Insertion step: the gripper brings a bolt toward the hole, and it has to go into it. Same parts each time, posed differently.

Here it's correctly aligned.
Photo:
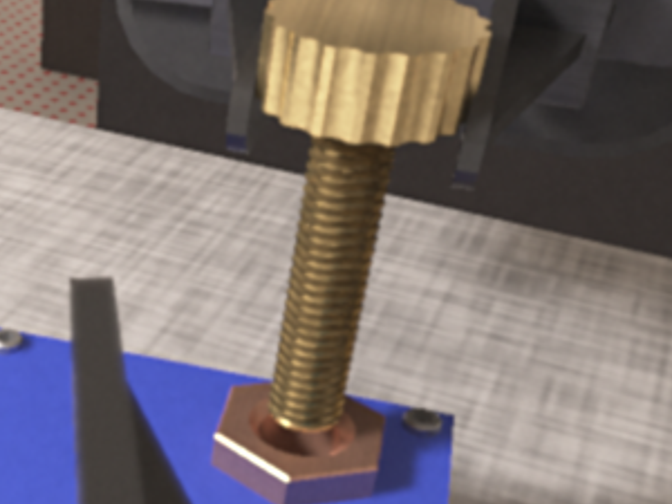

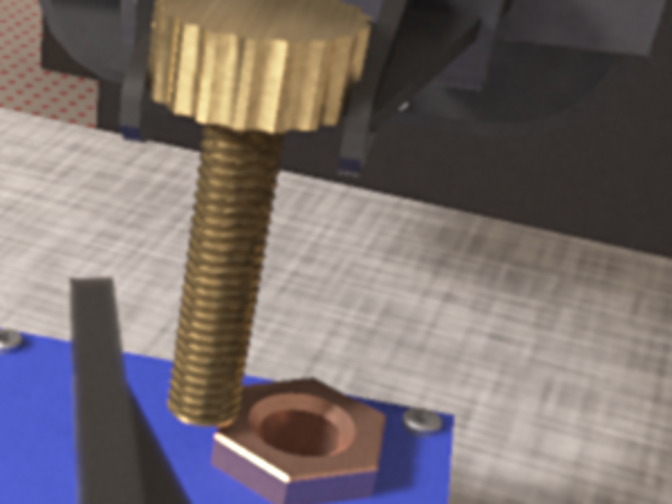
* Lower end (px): (202, 409)
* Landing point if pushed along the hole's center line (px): (201, 419)
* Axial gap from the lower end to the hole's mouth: 0.21 cm

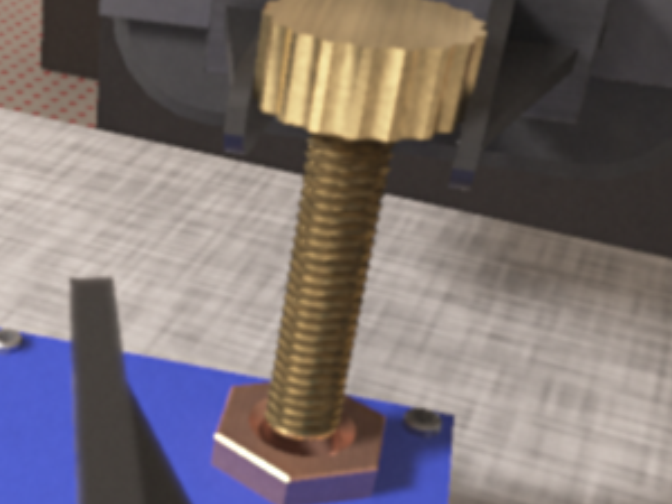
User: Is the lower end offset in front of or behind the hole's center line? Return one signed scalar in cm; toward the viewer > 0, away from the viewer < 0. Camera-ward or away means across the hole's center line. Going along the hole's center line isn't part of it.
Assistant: 0.21
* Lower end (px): (301, 420)
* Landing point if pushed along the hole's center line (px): (299, 431)
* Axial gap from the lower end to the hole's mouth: 0.22 cm

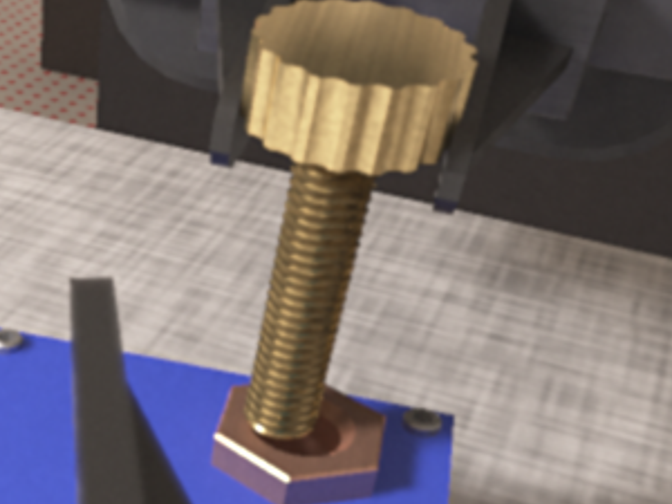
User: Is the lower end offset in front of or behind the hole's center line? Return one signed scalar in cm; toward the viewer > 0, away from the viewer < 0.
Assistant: -0.03
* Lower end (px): (279, 417)
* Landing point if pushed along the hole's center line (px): (279, 419)
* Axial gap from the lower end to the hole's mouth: 0.05 cm

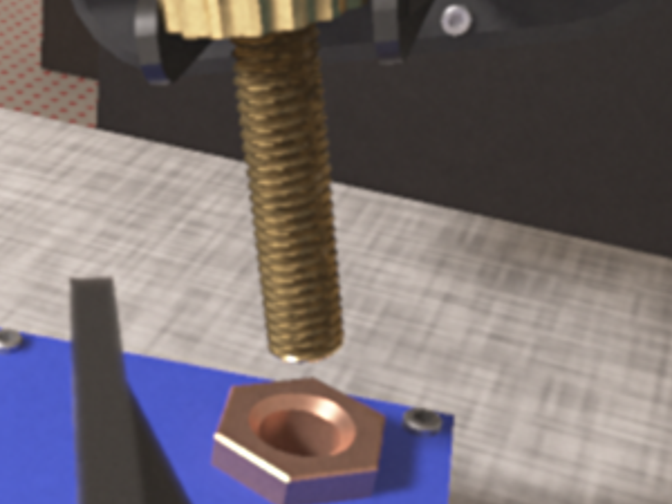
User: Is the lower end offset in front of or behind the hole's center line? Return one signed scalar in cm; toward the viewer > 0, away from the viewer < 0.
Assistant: 0.22
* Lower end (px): (306, 345)
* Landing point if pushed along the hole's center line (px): (291, 430)
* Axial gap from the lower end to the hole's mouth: 1.66 cm

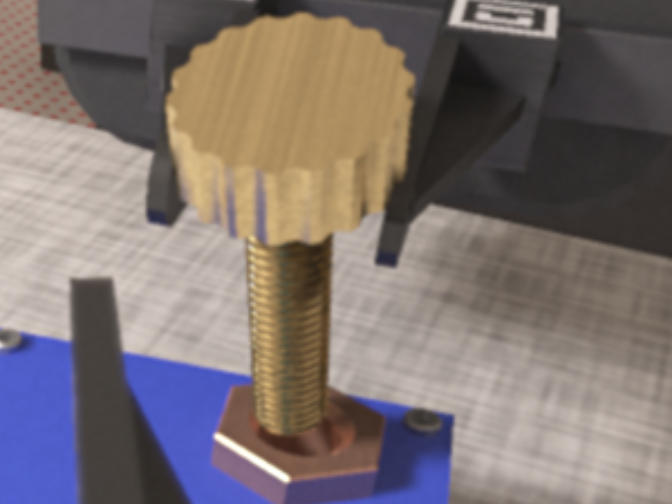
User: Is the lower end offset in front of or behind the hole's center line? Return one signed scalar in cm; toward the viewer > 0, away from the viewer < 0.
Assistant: 0.16
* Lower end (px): (290, 407)
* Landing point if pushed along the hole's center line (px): (286, 427)
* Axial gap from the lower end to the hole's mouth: 0.42 cm

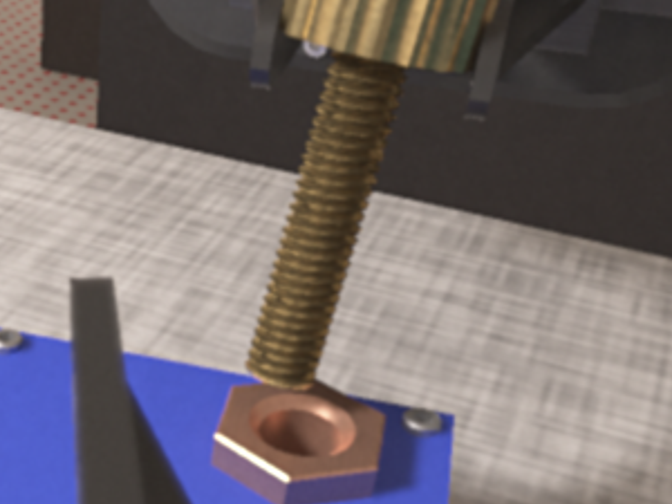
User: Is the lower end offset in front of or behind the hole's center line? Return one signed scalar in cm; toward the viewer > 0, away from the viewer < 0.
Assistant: -0.37
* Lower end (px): (278, 374)
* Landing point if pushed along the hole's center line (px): (273, 406)
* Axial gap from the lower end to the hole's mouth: 0.65 cm
